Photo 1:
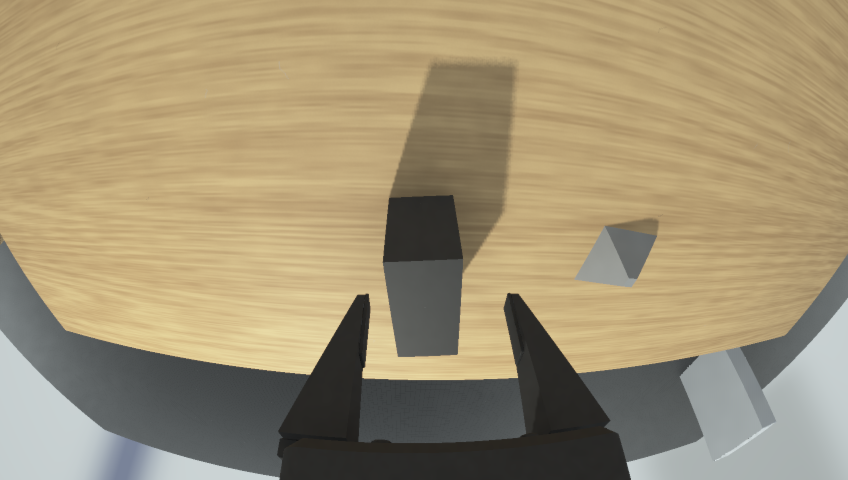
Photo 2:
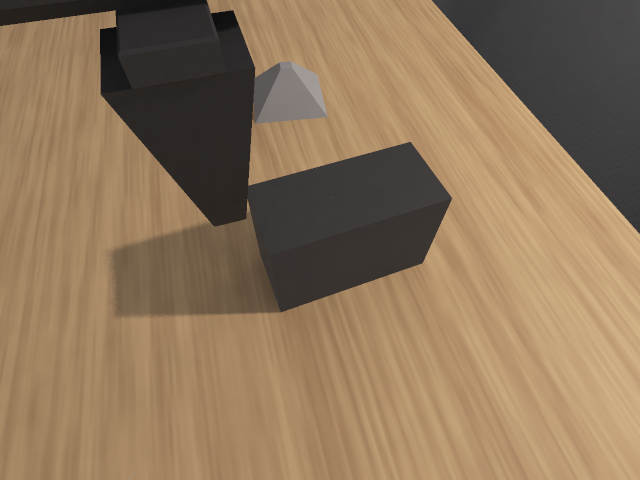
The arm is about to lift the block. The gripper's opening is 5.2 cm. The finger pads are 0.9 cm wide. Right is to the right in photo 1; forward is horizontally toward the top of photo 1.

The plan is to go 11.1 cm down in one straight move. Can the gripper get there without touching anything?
No.
